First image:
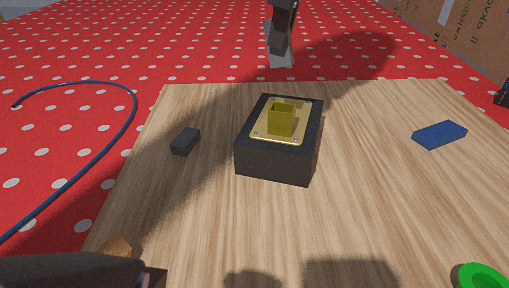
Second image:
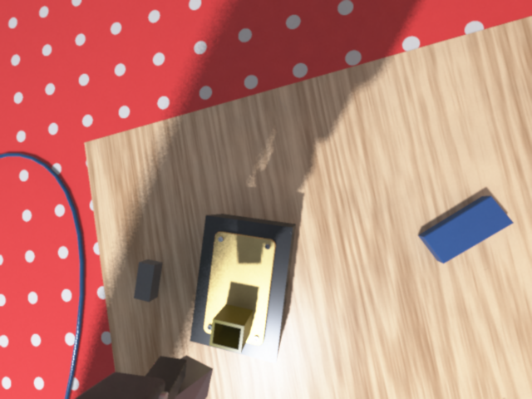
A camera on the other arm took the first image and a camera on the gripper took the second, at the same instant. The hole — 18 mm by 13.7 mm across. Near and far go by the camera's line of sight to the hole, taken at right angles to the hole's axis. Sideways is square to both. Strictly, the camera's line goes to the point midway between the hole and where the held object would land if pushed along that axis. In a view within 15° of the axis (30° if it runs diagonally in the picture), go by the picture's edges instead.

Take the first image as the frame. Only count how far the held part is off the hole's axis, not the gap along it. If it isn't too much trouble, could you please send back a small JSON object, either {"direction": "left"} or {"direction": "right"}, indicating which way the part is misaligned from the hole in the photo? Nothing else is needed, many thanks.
{"direction": "left"}
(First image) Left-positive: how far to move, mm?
-1.4 mm
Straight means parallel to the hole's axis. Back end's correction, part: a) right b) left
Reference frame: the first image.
a
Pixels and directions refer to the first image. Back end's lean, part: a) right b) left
b
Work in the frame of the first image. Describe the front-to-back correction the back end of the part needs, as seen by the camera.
Leaning toward the camera
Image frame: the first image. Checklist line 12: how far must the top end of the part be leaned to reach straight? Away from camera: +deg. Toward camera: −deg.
-11.4°
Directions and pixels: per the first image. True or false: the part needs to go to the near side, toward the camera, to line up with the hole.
True
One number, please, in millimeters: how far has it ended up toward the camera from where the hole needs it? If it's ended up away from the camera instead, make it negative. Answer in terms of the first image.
-1.0 mm
